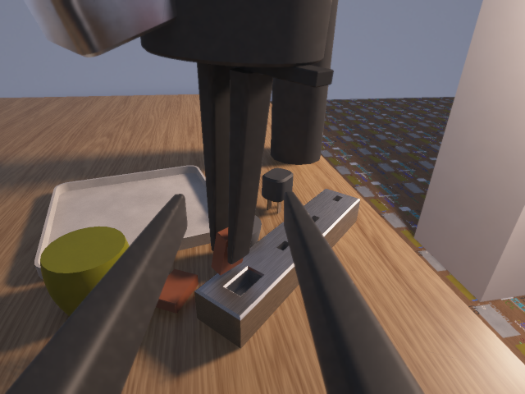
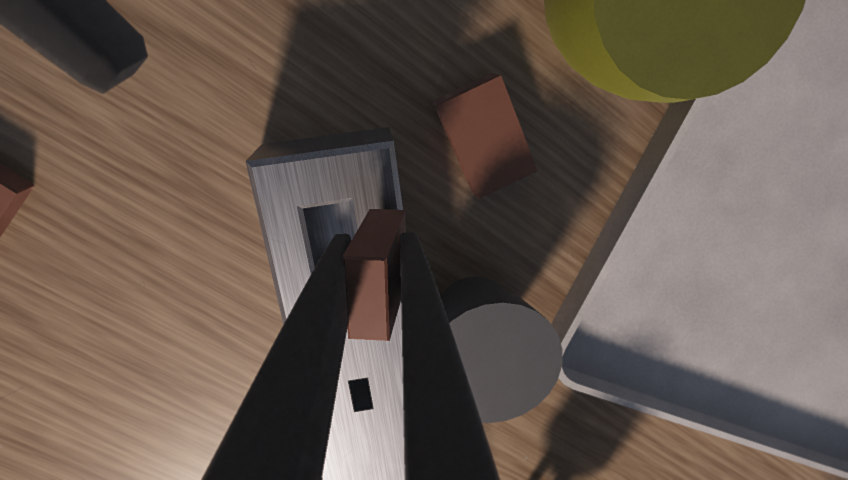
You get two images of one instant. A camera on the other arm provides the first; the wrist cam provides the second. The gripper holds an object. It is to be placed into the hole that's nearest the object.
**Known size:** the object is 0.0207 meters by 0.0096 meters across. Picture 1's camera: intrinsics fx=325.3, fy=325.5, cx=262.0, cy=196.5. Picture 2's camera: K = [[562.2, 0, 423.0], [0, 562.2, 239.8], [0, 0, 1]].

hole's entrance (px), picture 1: [244, 280]
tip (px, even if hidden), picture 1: [226, 265]
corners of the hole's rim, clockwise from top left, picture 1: [225, 286], [247, 267], [262, 274], [240, 294]
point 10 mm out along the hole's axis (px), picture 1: [244, 269]
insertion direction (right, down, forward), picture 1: [-0.02, 0.88, 0.47]
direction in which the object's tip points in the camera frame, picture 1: [-0.19, 0.81, 0.56]
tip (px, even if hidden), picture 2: [388, 244]
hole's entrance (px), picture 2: [333, 246]
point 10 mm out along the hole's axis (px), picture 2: [331, 259]
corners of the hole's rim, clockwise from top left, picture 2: [302, 209], [348, 202], [362, 281], [318, 288]
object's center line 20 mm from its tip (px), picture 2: [376, 276]
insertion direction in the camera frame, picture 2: [-0.11, -0.33, 0.94]
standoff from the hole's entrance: 6 mm
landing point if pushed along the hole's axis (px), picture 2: [387, 237]
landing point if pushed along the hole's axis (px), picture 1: [227, 271]
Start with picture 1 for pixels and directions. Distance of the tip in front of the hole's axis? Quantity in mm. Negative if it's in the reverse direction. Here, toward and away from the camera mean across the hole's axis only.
-10
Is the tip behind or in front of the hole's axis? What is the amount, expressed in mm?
behind, 10 mm
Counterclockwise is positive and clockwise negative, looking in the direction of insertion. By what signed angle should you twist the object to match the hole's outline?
+7°
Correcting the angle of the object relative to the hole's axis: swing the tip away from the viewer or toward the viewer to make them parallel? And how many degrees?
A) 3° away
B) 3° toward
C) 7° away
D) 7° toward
D
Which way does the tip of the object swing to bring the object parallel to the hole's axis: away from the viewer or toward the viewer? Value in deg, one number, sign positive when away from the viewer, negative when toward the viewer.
-7
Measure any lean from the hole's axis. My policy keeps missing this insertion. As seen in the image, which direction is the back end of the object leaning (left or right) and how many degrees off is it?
Right, 10 degrees
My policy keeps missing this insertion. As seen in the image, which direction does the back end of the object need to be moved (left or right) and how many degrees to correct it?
Left, 10 degrees
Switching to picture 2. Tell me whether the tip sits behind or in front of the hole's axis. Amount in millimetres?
in front, 3 mm
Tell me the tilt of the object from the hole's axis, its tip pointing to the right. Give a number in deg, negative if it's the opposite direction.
12
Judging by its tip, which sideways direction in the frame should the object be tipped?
Left
